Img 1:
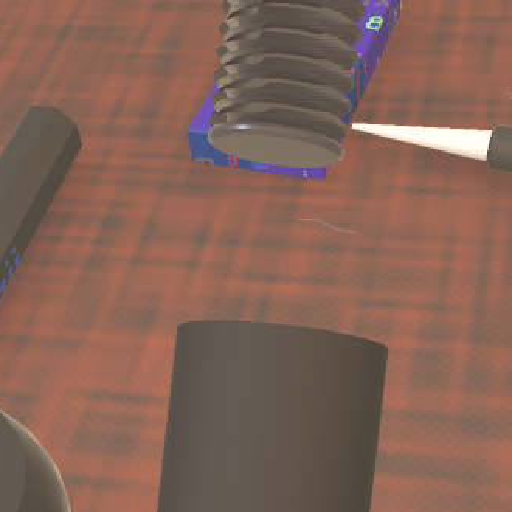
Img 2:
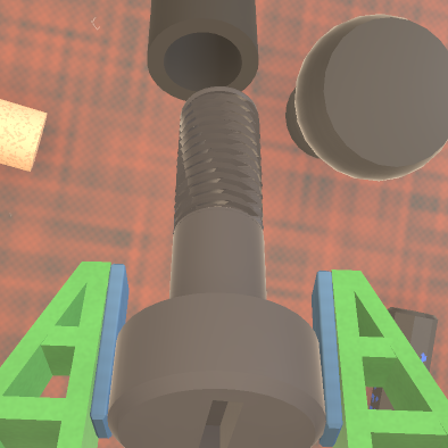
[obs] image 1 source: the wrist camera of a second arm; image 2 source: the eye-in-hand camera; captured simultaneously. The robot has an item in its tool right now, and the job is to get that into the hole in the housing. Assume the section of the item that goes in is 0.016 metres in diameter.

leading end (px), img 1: (275, 151)
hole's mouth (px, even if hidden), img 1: (282, 339)
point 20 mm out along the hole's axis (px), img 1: (301, 169)
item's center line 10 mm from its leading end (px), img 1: (287, 60)
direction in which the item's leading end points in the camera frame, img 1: [-0.13, 0.99, 0.10]
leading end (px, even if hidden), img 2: (219, 115)
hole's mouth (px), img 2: (202, 63)
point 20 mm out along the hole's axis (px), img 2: (202, 129)
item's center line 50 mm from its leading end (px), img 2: (217, 327)
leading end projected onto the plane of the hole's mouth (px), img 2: (219, 48)
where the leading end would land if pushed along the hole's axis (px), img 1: (255, 331)
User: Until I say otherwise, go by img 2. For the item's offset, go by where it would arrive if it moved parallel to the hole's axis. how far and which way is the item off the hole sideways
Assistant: 3.5 mm right
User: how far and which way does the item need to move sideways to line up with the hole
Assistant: 3.5 mm left
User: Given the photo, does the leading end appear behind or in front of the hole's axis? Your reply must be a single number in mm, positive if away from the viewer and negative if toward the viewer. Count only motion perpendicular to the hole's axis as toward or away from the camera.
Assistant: -4.4
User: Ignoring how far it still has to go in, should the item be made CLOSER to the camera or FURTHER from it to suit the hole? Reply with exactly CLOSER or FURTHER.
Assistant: FURTHER
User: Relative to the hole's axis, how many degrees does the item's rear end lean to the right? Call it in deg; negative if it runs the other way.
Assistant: -1
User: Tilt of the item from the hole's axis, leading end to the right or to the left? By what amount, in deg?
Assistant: right, 1°
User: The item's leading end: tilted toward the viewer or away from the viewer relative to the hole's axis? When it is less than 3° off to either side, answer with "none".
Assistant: away
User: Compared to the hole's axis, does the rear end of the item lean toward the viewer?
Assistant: yes
